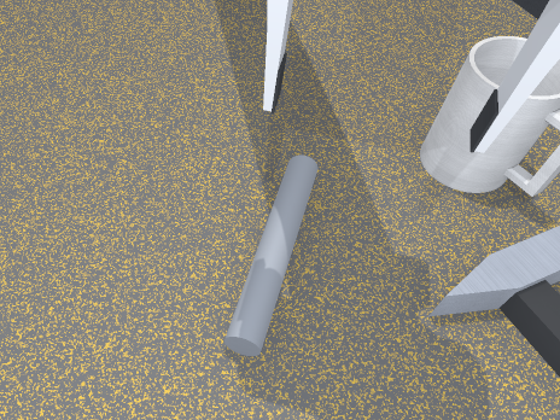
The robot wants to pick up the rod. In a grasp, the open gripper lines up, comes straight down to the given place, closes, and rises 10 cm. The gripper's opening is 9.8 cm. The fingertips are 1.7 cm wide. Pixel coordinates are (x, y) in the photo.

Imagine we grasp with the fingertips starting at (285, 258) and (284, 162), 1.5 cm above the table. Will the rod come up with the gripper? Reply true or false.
false
